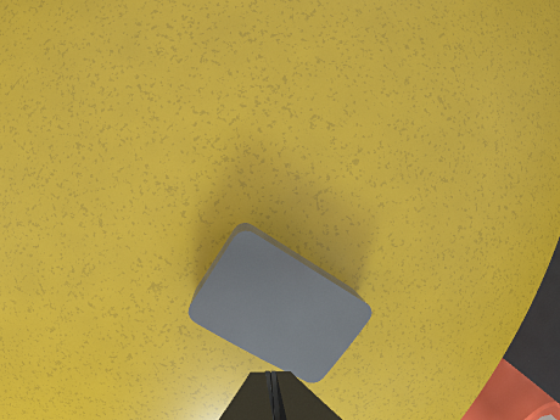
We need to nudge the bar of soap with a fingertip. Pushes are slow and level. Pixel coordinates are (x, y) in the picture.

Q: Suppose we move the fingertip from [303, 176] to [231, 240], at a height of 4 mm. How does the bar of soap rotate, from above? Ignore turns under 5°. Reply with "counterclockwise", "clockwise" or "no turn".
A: counterclockwise
